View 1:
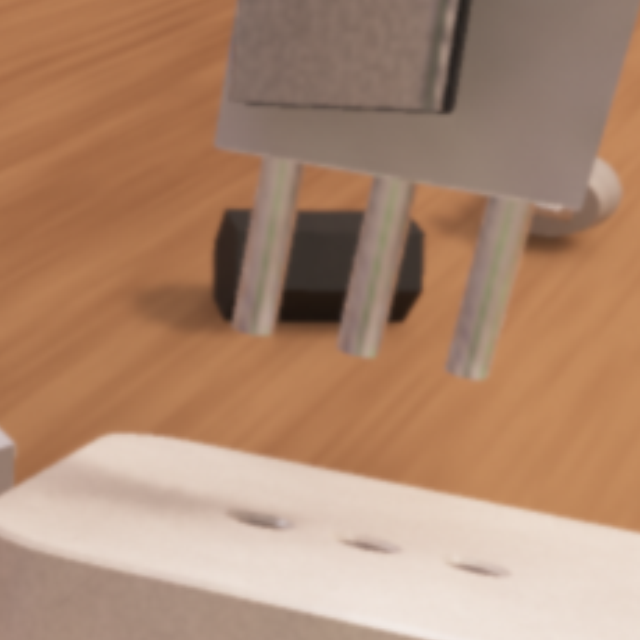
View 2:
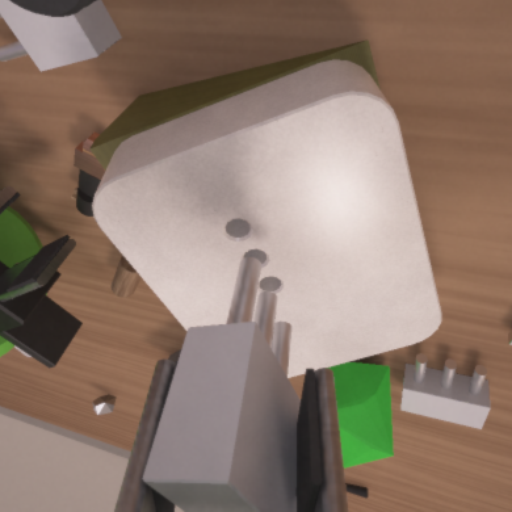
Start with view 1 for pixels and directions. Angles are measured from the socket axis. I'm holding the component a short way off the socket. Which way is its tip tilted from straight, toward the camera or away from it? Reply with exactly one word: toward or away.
away

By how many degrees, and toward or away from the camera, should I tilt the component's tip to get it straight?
11 degrees, toward the camera.

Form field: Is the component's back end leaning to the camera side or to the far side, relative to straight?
The back end leans 11° to the camera side.

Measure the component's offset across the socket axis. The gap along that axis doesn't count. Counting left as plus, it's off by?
5.7 mm

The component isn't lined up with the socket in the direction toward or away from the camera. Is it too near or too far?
Too far
